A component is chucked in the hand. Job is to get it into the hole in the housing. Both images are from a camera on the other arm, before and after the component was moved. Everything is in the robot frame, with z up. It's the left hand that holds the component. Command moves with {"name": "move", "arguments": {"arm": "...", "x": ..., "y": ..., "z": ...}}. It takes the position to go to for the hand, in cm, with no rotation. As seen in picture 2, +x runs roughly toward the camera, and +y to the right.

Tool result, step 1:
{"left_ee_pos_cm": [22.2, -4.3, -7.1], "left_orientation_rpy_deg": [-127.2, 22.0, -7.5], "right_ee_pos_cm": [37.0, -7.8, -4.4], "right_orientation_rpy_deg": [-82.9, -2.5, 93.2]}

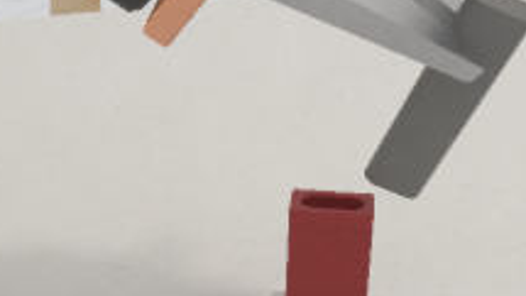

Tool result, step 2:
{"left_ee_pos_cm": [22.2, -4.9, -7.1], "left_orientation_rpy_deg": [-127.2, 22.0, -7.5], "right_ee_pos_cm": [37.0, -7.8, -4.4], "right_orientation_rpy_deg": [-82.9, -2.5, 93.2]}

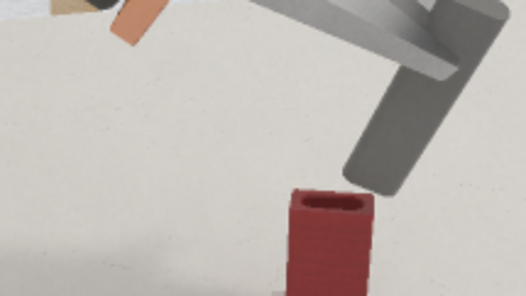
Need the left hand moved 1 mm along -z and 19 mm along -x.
{"name": "move", "arguments": {"arm": "left", "x": 20.3, "y": -4.9, "z": -7.2}}
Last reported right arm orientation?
[-82.9, -2.5, 93.2]
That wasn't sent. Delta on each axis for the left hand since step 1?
[0.0, -0.6, 0.0]
